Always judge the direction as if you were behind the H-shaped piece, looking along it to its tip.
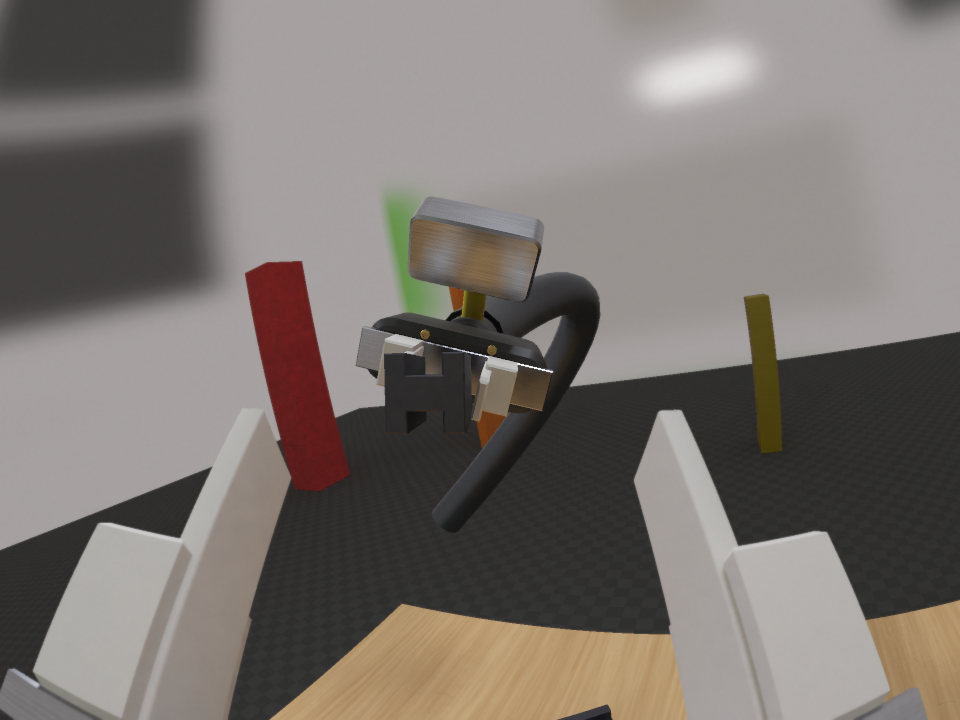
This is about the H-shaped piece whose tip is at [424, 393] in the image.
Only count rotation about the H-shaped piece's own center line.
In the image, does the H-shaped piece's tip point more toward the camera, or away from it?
toward
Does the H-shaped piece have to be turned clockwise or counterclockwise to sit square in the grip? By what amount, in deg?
counterclockwise, 14°
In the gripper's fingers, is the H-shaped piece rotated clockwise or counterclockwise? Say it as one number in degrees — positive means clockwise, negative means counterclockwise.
14
